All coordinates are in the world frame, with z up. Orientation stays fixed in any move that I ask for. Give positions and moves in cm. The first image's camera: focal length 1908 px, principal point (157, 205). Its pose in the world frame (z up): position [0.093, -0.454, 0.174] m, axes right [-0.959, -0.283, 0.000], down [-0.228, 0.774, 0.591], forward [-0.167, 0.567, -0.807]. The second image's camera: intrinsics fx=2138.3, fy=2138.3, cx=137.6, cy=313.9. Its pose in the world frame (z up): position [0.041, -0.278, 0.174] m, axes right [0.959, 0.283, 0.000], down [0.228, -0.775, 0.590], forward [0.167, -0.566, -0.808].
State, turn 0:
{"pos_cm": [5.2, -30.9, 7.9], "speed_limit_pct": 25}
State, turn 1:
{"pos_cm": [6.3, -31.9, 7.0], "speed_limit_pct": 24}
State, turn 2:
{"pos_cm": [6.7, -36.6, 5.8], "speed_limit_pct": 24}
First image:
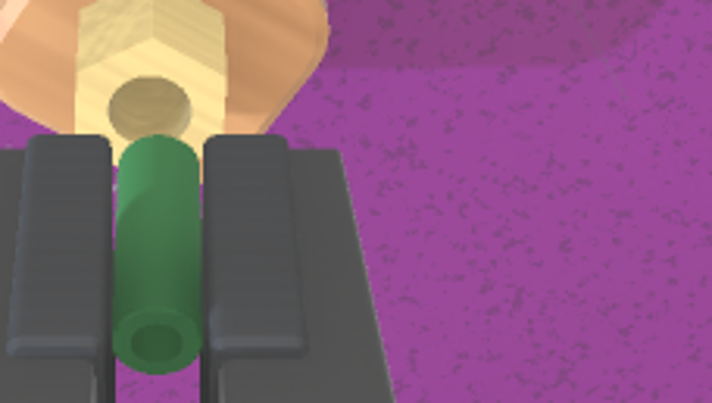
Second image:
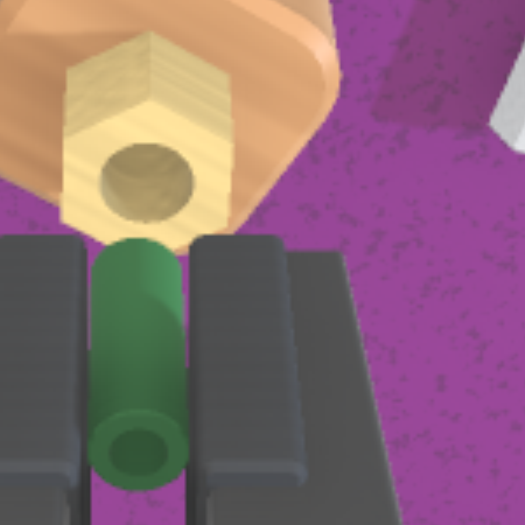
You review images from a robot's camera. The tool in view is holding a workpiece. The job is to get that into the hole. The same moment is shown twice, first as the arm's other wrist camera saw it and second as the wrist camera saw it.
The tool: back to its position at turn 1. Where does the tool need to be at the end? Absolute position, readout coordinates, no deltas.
[6.3, -31.9, 7.0]
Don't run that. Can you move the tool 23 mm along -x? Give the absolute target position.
[4.4, -36.6, 5.8]
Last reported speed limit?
24%
